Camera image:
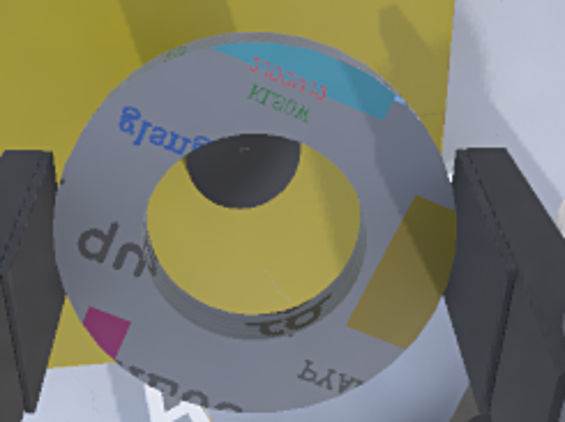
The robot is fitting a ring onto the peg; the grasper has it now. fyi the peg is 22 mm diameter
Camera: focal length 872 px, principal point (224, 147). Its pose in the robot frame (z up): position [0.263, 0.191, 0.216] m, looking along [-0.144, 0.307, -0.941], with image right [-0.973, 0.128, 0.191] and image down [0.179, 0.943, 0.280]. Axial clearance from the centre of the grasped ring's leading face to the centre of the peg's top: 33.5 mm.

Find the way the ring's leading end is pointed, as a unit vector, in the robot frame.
[-0.21, 0.00, -0.98]
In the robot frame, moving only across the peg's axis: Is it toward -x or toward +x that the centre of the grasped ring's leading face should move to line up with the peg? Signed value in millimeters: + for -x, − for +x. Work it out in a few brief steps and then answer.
Move to the right ≈ 5.8 mm, along [-0.99, 0.13, 0.00]
Move toward the bottom of the picture ≈ 0.1 mm, along [0.13, 0.99, 0.00]
x: 5.8 × -0.99 + 0.1 × 0.13 = -5.7 mm
Answer: +5.7
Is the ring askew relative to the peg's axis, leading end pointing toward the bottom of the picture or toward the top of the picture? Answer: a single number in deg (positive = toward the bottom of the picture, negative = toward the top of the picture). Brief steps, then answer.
Leading end at (253, 219)
10 mm back along its center line: (254, 248)
If it were straight, that would be at (269, 245)
The difference has a component of 1.8 px toward the bottom of the picture
At about 6.71 px/mm, that's 1.8 / 6.71 = 0.3 mm
Its back end leans asin(0.3 / 10) = 2° that way, so its leading end points toward the top of the picture
Answer: -2
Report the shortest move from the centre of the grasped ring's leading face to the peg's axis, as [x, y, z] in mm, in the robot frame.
[-5.8, 0.9, 0.0]
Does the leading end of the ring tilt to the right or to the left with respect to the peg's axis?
Right
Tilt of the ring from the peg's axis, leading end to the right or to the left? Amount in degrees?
12° right
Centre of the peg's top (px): (243, 153)
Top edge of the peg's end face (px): (244, 96)
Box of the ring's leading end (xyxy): [64, 31, 443, 383]
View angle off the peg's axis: 21°
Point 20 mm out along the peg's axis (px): (269, 188)
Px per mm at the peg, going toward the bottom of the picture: 5.1
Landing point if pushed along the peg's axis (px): (213, 154)
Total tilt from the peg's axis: 12°
